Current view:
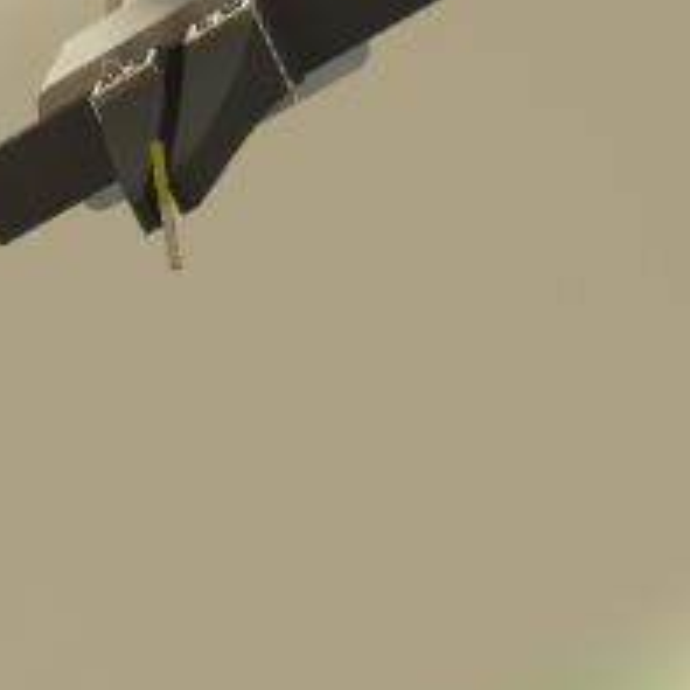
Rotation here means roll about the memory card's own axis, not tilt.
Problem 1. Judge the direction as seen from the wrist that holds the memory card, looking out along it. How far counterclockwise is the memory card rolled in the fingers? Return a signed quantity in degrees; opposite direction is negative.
15
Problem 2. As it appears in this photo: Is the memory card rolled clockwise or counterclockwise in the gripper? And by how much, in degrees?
15 deg clockwise
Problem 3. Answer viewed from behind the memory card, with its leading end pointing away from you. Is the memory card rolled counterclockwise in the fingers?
Yes
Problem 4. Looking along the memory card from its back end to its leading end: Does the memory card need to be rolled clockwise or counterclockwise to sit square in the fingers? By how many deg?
15 deg clockwise
